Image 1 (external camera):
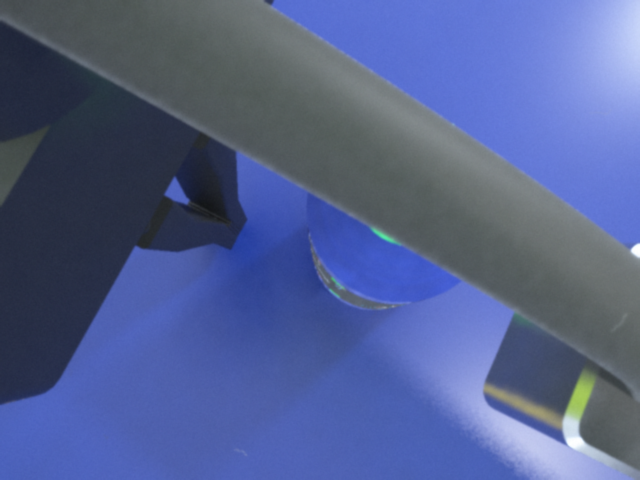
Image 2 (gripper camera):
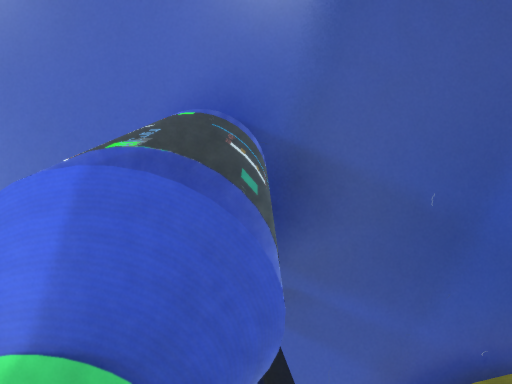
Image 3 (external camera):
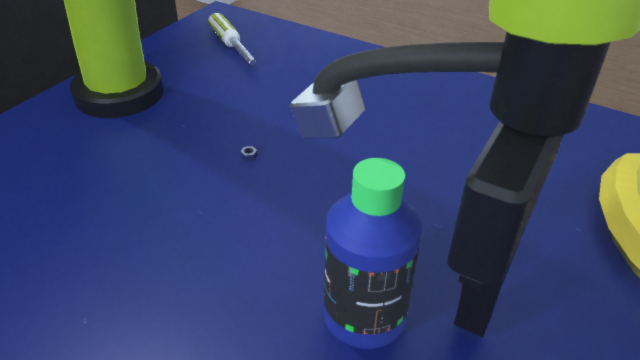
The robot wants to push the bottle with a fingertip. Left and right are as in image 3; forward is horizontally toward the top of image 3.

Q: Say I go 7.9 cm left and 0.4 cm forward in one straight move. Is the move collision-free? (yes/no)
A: no
